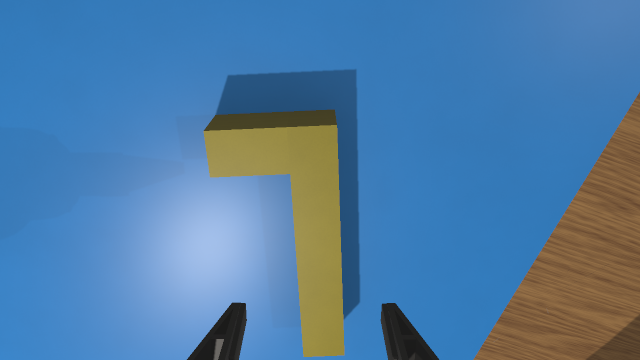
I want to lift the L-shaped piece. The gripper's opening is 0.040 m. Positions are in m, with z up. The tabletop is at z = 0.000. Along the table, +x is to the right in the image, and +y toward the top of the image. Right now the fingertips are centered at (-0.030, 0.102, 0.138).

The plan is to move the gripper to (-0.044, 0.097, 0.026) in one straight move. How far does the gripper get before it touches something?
About 0.109 m

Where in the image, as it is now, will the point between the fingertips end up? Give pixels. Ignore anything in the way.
(287, 181)

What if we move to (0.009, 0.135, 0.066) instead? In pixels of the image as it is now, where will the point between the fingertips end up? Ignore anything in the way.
(410, 134)
